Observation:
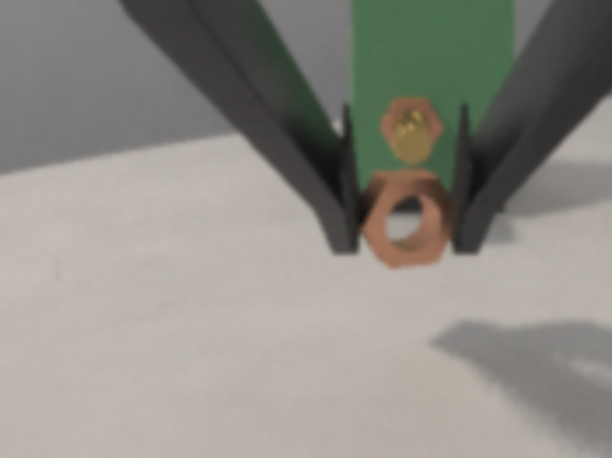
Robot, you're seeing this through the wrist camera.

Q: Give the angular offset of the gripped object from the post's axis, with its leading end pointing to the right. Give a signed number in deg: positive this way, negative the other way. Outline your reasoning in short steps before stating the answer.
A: Leading end at (397, 212)
10 mm back along its center line: (413, 223)
If it were straight, that would be at (397, 225)
The difference has a component of 16.3 px to the right
At about 4.74 px/mm, that's 16.3 / 4.74 = 3.4 mm
Its back end leans asin(3.4 / 10) = 20° that way, so its leading end points to the left
So: -20
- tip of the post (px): (412, 146)
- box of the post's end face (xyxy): [393, 128, 430, 164]
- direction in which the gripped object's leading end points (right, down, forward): [-0.34, -0.38, 0.86]
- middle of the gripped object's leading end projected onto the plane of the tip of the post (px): (399, 150)
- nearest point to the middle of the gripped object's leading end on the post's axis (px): (414, 206)
